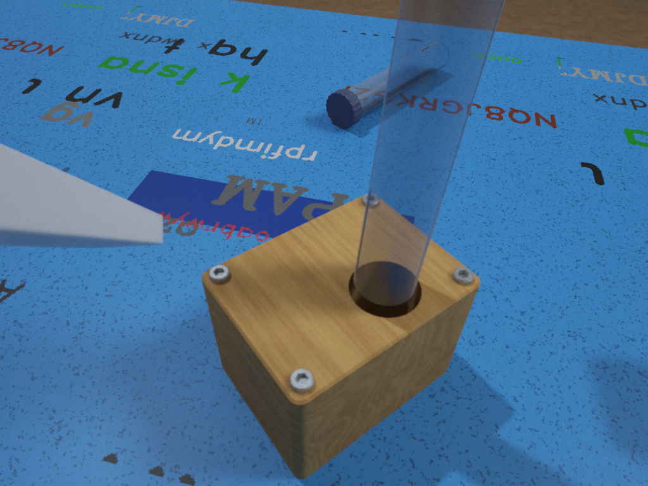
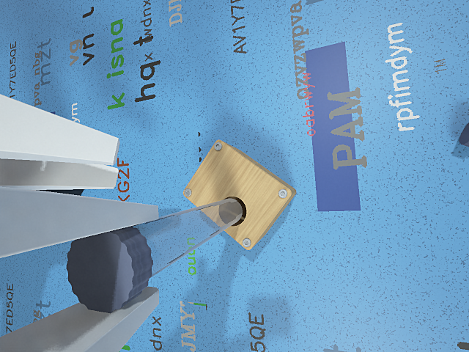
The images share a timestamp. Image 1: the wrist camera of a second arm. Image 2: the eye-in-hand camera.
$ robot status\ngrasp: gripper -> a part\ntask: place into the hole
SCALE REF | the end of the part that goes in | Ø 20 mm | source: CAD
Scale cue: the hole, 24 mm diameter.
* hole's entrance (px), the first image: [385, 287]
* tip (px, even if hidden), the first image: [383, 283]
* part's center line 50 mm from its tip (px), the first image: [414, 153]
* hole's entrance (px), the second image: [232, 211]
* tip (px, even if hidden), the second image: [230, 210]
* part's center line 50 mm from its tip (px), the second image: [204, 222]
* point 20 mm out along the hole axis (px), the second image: [223, 213]
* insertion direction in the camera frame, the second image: [0.33, 0.05, 0.94]
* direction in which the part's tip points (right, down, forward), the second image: [0.30, 0.01, 0.95]
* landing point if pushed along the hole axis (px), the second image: [231, 210]
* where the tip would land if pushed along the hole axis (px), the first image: [383, 288]
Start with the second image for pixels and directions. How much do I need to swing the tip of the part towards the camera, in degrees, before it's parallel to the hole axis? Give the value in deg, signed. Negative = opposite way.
+0.9
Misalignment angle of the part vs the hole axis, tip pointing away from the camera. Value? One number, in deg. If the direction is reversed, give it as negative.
+0.9
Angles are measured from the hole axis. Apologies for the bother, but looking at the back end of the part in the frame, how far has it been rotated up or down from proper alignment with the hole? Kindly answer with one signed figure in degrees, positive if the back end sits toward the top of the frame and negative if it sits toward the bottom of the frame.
-2.8°
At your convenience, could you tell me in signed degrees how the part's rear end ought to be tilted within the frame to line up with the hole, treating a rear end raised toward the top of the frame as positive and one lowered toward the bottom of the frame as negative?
+2.8°
